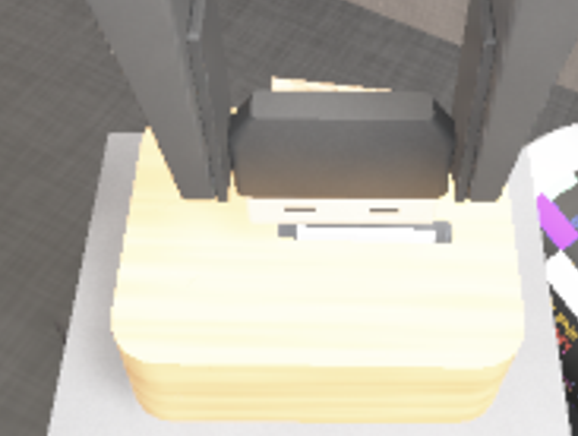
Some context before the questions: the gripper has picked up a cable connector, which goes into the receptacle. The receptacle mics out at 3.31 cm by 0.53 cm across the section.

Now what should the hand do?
Swing the cable connector's rear end 3° right, pivoting on its lower end. Shift the cable connector 4.7 mm right and 3.9 mm farther from the camera. Then push it straight in.
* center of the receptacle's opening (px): (366, 229)
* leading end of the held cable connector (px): (342, 212)
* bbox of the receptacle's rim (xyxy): [276, 214, 454, 243]
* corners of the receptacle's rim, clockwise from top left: (278, 214), (452, 220), (454, 243), (276, 238)
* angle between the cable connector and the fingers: 0°
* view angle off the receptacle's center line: 33°
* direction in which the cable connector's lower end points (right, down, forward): [-0.06, 0.59, 0.81]
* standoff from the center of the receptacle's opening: 10.4 mm
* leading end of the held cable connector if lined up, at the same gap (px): (370, 197)
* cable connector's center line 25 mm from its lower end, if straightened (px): (350, 121)
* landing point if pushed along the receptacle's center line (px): (339, 244)
